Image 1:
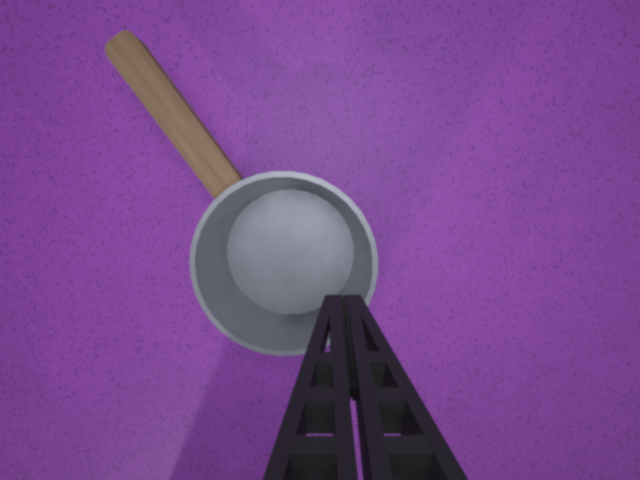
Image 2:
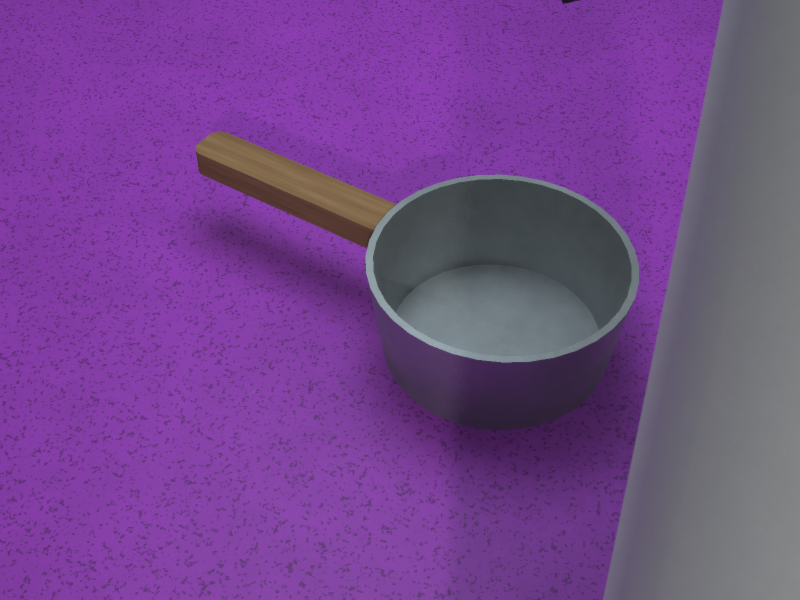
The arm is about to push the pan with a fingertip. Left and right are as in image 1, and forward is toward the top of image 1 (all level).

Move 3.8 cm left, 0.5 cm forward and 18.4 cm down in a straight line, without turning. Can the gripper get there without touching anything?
No
